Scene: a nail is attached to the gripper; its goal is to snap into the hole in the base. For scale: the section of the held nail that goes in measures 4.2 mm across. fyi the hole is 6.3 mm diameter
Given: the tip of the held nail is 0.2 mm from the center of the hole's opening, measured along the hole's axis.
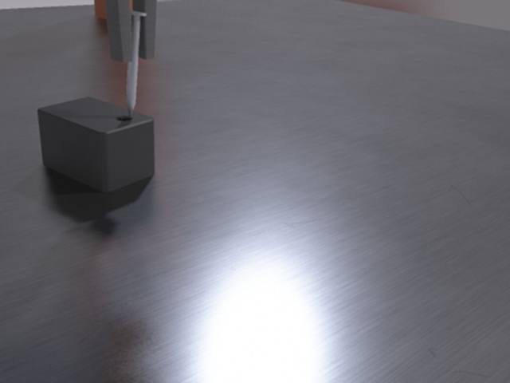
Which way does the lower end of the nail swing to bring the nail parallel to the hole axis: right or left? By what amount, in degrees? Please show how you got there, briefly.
Lower end at (129, 116)
30 mm back along its center line: (133, 50)
If it were straight, that would be at (127, 51)
The difference has a component of 6.1 px right
At about 2.31 px/mm, that's 6.1 / 2.31 = 2.6 mm
Its upper end leans asin(2.6 / 30) = 5° that way, so its lower end points left
=> right, 5 degrees

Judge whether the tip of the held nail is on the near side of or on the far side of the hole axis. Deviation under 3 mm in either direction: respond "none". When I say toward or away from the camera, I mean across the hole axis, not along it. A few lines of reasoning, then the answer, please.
Lower end at (129, 116), hole at (124, 118)
Gap along the axis ≈ 0.2 mm
Pushed straight in, it lands at (129, 117)
Its miss has a component of 1.3 px to the far side
Scale that way ≈ 0.68 px/mm
Offset = 1.3 / 0.68 = 1.9 mm
=> none

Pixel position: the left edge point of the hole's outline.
(117, 118)

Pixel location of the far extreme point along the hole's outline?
(124, 116)

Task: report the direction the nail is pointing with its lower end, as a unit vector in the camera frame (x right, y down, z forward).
[-0.13, 0.93, 0.34]
